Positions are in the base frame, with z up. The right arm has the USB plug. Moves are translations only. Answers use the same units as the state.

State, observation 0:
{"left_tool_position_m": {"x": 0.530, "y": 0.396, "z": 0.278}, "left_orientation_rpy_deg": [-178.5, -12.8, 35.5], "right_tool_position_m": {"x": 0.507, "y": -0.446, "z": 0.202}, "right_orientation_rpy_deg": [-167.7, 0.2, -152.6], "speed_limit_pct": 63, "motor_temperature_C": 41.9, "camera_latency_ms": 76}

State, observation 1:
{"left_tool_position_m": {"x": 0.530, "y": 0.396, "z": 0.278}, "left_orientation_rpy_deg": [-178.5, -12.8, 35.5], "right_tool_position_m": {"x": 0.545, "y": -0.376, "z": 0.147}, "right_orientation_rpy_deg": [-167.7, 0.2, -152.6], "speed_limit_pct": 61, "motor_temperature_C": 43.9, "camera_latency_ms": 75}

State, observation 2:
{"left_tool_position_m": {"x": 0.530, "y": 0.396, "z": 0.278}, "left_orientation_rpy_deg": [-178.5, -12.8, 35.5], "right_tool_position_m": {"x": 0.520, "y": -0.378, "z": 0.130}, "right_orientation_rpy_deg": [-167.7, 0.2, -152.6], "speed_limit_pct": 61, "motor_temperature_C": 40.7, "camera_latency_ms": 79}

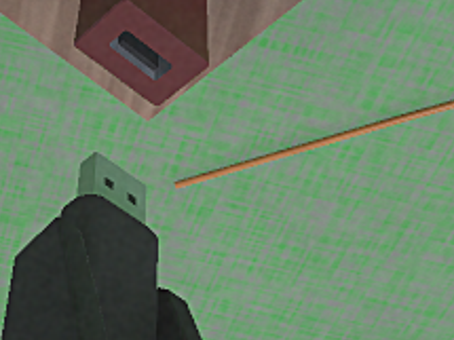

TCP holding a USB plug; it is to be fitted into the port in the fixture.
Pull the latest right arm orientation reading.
[-167.7, 0.2, -152.6]

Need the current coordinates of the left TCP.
{"x": 0.530, "y": 0.396, "z": 0.278}

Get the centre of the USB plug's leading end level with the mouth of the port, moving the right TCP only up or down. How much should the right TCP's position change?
{"x": 0.000, "y": 0.000, "z": -0.029}

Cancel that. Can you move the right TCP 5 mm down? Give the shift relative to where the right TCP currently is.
{"x": 0.000, "y": 0.000, "z": -0.005}
